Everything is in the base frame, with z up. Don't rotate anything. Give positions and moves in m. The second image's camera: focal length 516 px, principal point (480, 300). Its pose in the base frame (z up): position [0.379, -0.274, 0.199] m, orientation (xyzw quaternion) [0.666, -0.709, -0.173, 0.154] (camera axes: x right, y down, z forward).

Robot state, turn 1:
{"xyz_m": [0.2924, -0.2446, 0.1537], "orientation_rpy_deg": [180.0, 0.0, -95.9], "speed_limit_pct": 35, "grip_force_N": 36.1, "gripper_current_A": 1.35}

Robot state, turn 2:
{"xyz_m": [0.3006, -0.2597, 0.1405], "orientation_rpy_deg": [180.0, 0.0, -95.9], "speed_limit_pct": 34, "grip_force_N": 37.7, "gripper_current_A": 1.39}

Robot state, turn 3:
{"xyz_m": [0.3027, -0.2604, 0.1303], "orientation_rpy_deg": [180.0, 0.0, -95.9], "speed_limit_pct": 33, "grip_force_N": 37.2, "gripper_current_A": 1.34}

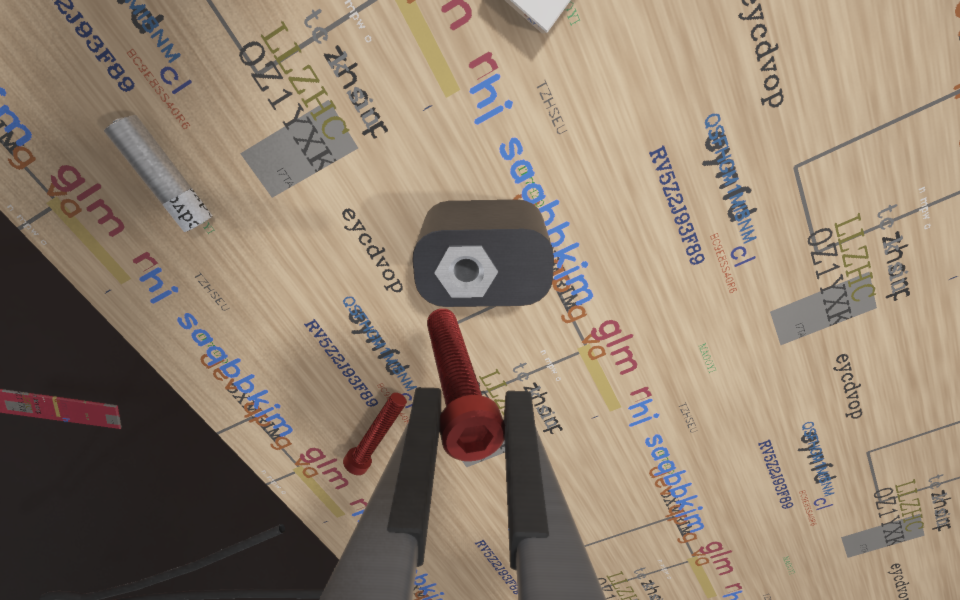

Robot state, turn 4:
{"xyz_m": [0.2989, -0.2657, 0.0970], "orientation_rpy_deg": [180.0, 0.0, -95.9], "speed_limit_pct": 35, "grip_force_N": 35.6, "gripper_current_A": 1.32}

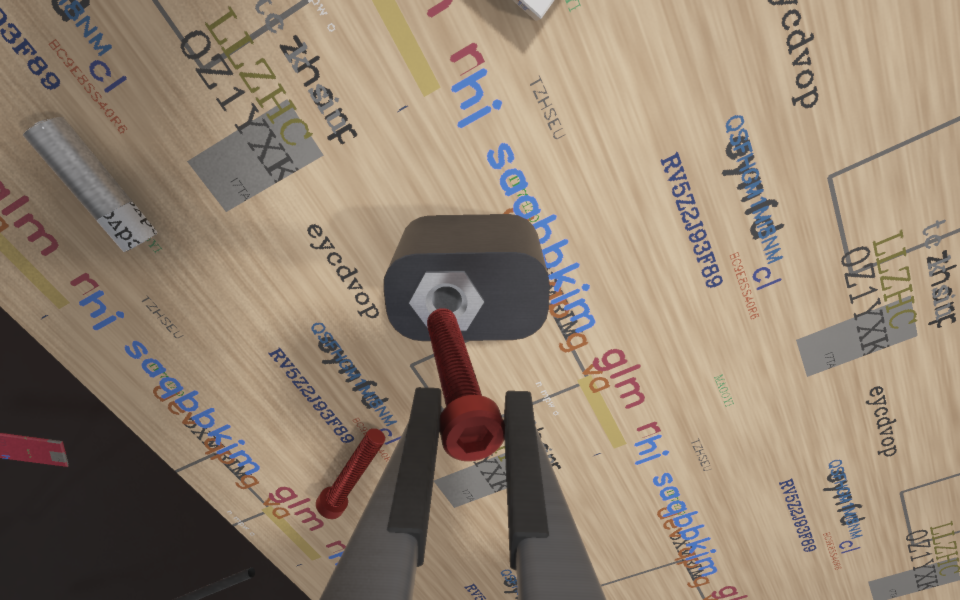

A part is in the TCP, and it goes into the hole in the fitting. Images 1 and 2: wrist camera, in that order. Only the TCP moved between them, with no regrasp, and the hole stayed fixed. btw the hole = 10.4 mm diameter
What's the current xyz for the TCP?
[0.2989, -0.2657, 0.0970]

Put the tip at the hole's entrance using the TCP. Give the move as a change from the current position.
[0.0023, -0.0013, -0.0084]

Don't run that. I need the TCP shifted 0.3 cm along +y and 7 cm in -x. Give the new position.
[0.2289, -0.2627, 0.0970]
